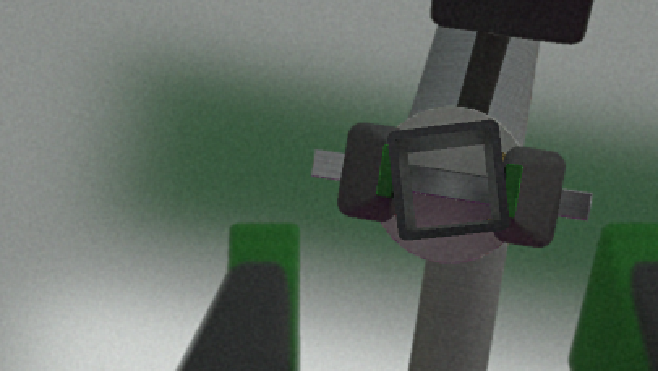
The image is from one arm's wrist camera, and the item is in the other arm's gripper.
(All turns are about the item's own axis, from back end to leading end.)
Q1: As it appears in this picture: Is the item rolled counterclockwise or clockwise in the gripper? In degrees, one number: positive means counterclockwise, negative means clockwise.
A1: 16

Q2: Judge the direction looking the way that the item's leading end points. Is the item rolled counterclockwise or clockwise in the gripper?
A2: clockwise

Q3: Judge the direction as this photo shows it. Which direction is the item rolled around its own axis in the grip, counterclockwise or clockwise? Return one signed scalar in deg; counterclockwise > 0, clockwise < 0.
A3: 16

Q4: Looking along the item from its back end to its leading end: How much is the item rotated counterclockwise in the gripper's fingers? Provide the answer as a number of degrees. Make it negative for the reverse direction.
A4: -16
